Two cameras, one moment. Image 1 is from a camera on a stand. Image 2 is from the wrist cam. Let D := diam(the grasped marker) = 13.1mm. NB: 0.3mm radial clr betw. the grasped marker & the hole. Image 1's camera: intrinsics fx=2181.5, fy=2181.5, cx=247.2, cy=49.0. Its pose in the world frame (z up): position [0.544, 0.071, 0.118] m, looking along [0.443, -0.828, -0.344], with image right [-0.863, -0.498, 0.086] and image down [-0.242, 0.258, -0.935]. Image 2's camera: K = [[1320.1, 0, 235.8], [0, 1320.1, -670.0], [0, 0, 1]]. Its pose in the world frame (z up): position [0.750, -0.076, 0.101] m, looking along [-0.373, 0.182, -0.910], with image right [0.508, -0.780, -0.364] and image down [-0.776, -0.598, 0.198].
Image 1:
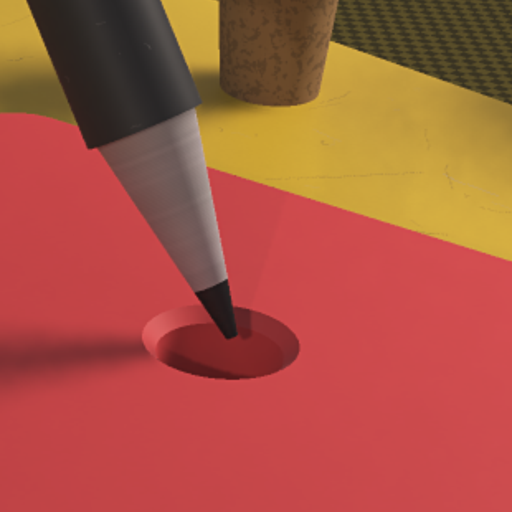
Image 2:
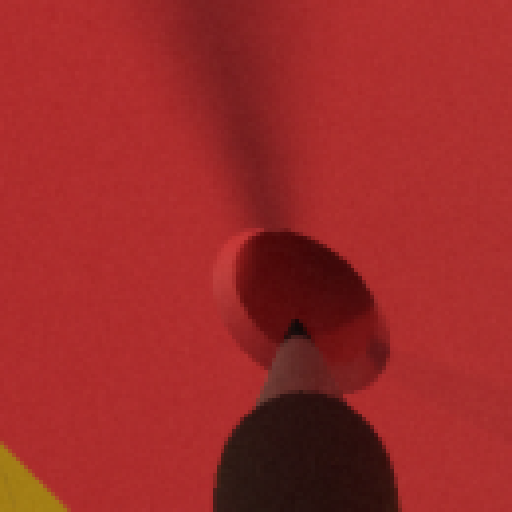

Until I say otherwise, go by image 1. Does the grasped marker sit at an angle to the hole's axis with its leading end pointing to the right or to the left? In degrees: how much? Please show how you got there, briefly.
Leading end at [232, 337]
30 mm back along its center line: [124, 75]
If it were straight, that would be at [256, 73]
The difference has a component of 133.9 px to the left
At about 9.66 px/mm, that's 133.9 / 9.66 = 13.9 mm
Its tail end leans asin(13.9 / 30) = 28° that way, so its leading end points to the right
Answer: right, 28 degrees

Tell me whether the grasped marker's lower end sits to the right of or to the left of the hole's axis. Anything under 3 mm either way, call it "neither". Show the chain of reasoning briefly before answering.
Leading end at [232, 337], hole at [221, 340]
Gap along the axis ≈ 0.5 mm
Pushed straight in, it lands at [231, 341]
Its miss has a component of 10.7 px to the right
Scale that way ≈ 9.42 px/mm
Offset = 10.7 / 9.42 = 1.1 mm
Answer: neither

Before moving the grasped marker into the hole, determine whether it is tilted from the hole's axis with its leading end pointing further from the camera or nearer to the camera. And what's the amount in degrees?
nearer, 18 degrees

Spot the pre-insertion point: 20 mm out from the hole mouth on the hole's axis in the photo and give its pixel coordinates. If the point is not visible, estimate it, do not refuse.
[236, 167]

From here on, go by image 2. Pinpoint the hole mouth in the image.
[298, 312]

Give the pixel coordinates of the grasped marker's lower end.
[296, 327]

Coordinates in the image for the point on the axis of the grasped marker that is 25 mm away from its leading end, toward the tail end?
[305, 504]

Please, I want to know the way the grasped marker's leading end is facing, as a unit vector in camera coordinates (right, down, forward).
[0.02, 0.23, 0.97]

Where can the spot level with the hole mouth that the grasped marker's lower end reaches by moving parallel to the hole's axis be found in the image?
[298, 322]
